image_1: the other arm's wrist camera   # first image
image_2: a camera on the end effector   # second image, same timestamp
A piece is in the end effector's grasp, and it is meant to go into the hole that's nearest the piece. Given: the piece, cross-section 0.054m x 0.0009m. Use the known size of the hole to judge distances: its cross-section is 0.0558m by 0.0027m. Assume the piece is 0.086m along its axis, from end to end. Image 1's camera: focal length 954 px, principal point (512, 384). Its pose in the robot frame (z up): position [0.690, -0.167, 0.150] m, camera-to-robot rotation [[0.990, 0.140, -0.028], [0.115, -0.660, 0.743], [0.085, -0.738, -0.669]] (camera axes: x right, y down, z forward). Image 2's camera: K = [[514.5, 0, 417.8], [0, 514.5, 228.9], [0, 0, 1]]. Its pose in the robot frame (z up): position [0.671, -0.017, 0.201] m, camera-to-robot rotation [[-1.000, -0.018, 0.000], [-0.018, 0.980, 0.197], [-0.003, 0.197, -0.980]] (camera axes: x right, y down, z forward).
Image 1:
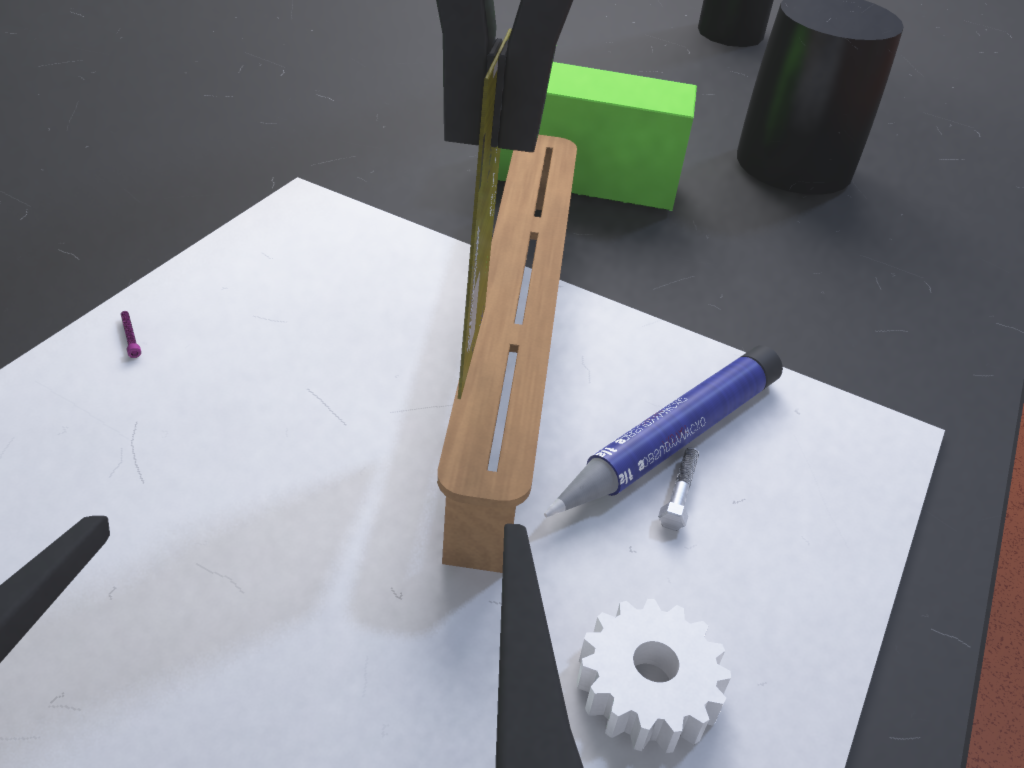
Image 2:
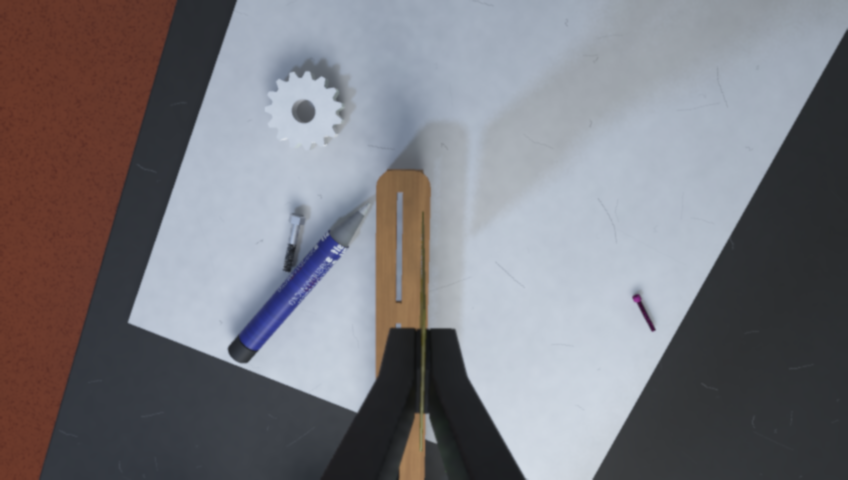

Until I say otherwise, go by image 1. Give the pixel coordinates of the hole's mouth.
(503, 403)
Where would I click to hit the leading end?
(472, 350)
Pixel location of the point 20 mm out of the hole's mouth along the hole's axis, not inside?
(509, 352)
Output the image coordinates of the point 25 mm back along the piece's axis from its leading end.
(479, 273)
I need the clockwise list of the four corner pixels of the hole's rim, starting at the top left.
(510, 344), (518, 345), (496, 471), (487, 469)
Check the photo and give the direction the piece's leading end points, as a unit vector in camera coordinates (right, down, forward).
[-0.10, 0.84, 0.53]
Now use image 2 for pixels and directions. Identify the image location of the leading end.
(421, 266)
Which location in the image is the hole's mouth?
(399, 248)
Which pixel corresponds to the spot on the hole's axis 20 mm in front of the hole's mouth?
(397, 259)
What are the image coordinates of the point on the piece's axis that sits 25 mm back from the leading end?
(421, 291)
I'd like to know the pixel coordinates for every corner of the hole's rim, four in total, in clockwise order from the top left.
(397, 192), (402, 192), (401, 302), (395, 302)
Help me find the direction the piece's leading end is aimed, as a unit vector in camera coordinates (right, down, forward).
[0.00, -0.36, 0.93]
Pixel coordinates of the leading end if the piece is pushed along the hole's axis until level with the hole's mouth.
(421, 257)
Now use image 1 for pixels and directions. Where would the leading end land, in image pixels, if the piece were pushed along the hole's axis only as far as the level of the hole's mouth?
(469, 388)
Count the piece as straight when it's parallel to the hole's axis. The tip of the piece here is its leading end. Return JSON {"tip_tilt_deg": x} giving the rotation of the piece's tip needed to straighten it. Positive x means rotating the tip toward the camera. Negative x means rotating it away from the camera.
{"tip_tilt_deg": -10}
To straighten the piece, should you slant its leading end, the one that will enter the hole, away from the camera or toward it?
away
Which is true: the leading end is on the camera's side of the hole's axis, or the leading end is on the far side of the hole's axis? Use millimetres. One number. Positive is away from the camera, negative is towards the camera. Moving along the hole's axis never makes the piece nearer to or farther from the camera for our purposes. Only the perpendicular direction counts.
5.2
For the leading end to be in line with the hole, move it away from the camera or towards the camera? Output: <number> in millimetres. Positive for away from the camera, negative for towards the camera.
-5.2
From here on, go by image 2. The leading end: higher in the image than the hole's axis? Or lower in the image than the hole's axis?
lower
